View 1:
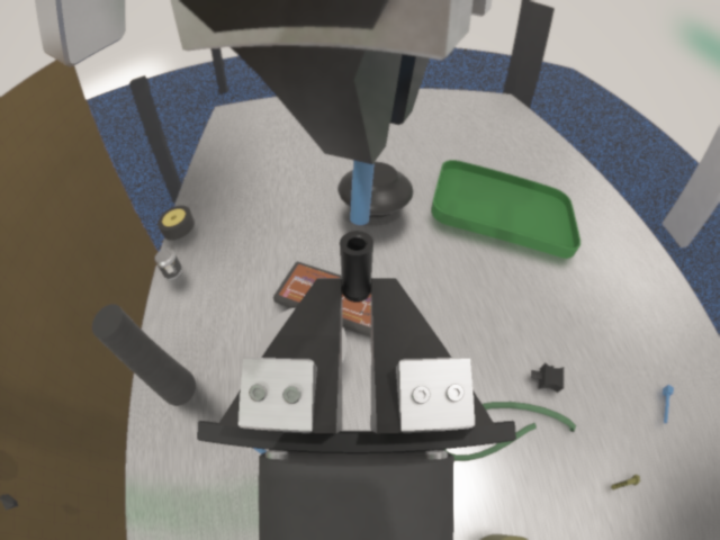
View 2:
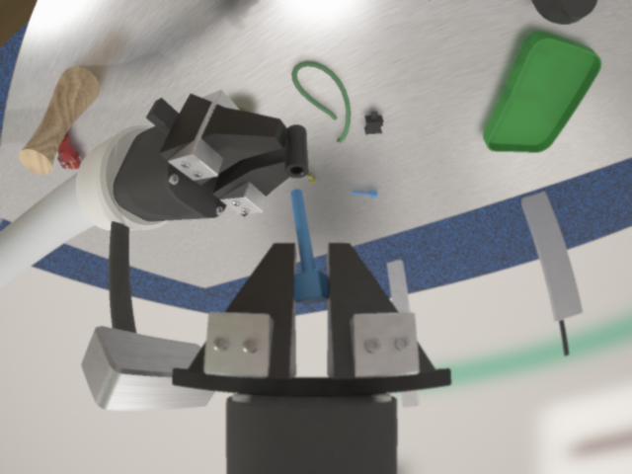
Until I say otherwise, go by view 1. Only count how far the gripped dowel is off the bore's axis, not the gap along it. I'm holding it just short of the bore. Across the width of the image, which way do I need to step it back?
To the left.
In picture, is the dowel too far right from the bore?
Yes
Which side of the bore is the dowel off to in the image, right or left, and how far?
Right, 0.8 mm
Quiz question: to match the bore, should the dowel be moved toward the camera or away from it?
Away from it
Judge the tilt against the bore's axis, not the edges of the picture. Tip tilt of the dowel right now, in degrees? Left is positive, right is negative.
+3°
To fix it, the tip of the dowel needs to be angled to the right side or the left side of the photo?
It needs to be angled to the right side.
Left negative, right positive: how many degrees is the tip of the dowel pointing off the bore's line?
-3°
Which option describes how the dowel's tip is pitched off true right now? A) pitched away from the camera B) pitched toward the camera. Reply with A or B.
B
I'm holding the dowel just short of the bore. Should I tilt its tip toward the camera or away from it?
Away from the camera.
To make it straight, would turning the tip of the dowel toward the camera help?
No
